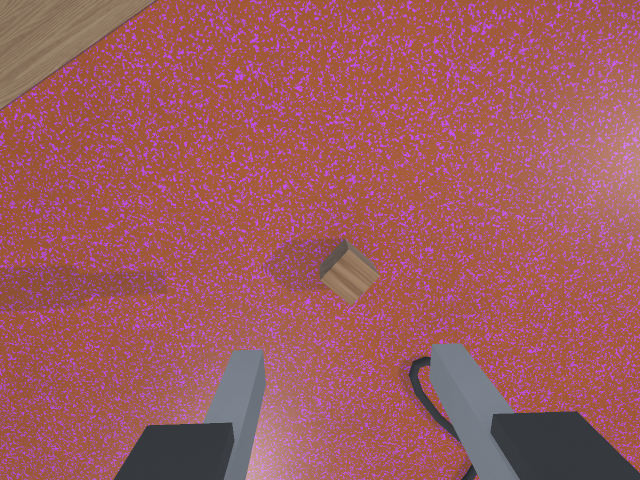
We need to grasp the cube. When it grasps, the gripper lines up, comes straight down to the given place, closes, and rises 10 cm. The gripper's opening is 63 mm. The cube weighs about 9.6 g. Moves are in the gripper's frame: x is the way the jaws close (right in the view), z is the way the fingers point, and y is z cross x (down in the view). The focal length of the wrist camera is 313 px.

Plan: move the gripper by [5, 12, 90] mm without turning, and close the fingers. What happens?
It slips out as the fingers close.
